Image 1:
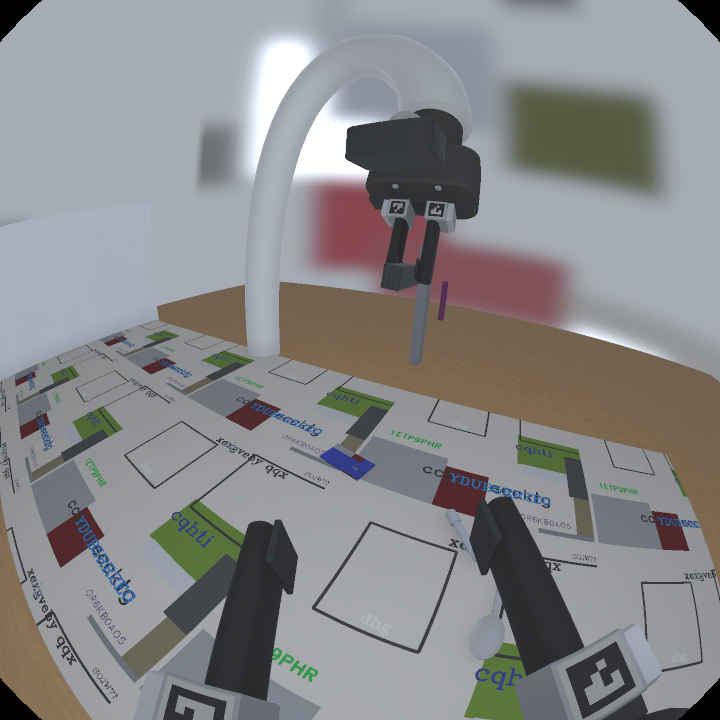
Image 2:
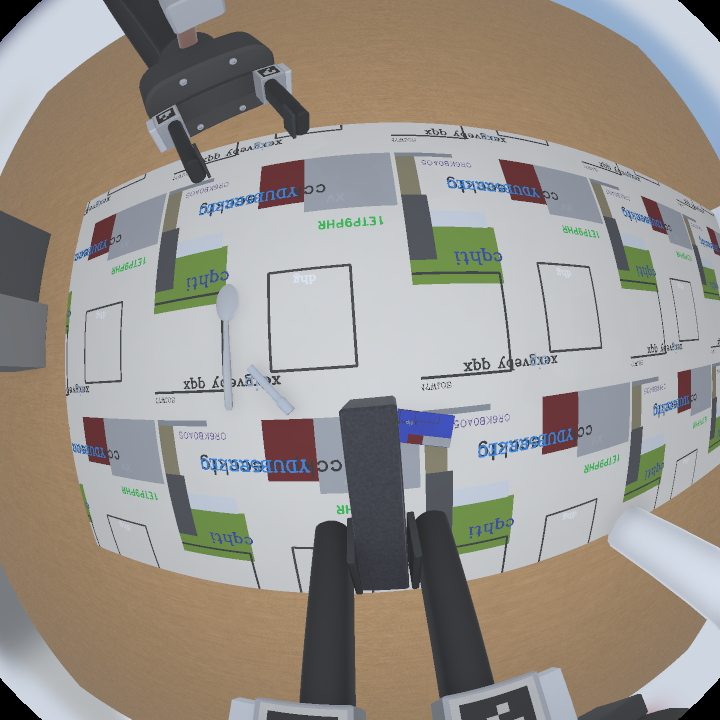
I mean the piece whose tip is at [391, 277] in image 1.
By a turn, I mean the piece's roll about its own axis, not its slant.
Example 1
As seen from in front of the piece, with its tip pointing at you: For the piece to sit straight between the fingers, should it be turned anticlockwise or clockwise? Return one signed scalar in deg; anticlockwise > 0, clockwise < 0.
4.5
